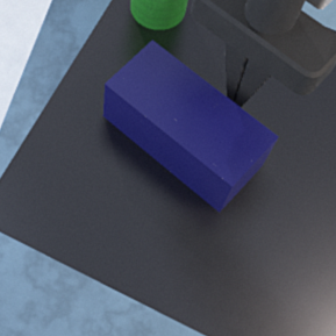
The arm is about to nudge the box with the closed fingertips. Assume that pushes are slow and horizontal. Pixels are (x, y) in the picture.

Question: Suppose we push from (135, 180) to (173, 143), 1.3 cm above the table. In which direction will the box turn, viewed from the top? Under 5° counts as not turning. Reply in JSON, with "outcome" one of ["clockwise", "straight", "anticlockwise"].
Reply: {"outcome": "straight"}
